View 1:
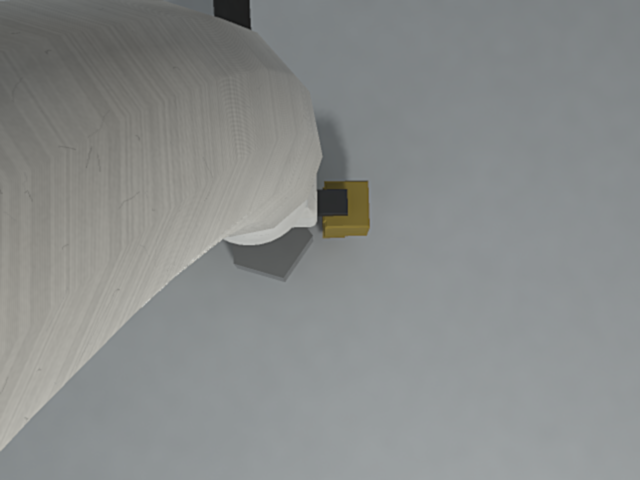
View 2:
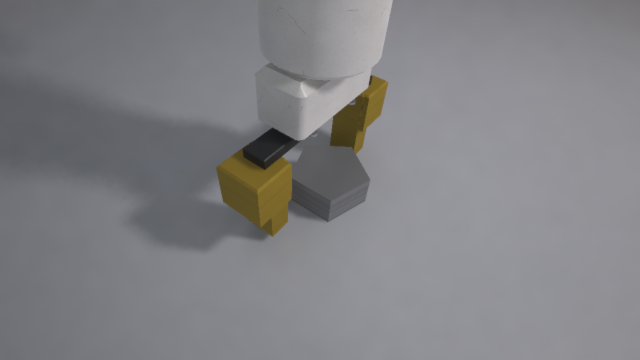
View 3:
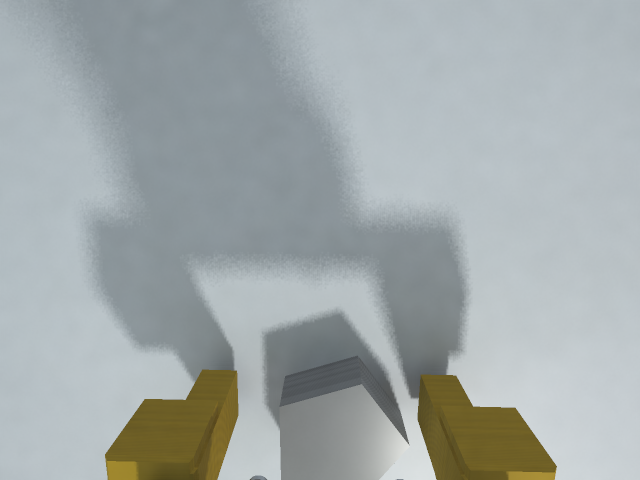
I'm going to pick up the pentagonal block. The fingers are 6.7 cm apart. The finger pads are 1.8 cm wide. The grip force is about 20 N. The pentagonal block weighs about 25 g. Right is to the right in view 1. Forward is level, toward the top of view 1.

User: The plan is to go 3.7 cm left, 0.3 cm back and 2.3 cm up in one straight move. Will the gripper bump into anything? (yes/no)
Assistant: yes
